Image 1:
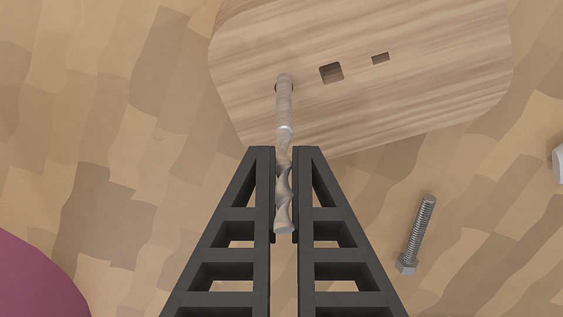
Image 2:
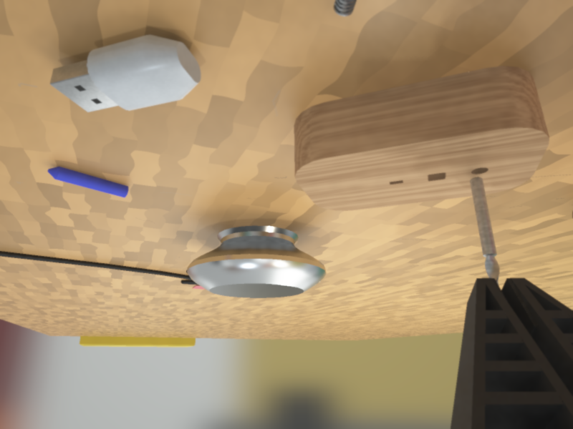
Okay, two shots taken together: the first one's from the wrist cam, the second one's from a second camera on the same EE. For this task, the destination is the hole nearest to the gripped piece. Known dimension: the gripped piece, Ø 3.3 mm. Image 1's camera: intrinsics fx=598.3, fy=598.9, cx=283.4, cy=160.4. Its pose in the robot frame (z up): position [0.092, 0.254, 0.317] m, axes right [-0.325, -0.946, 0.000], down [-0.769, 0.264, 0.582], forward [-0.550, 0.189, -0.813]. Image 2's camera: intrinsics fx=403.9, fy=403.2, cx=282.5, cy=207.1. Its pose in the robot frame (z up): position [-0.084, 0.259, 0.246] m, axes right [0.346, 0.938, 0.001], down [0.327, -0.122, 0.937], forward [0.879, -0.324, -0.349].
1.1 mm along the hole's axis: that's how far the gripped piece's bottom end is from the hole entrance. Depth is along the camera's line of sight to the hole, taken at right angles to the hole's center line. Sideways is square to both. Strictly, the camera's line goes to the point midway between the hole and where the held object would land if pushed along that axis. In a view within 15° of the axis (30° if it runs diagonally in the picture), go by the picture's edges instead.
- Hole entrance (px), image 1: (283, 87)
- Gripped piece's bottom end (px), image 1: (283, 78)
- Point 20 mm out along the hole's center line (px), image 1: (283, 136)
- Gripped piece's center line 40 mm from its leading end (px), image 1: (284, 191)
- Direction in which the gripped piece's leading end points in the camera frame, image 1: [0.00, -0.58, 0.81]
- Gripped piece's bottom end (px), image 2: (475, 179)
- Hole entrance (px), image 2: (479, 170)
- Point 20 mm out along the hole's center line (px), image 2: (492, 240)
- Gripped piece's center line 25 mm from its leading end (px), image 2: (492, 266)
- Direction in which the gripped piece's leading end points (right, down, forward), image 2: [0.00, -0.94, 0.35]
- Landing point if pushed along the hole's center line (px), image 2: (475, 175)
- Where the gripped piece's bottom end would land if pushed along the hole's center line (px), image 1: (283, 76)
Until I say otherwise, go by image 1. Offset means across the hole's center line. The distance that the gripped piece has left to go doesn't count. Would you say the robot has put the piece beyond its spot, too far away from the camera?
No
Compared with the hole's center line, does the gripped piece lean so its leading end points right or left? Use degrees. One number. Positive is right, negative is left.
0
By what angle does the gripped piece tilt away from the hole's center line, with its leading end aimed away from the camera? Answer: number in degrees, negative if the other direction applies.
0
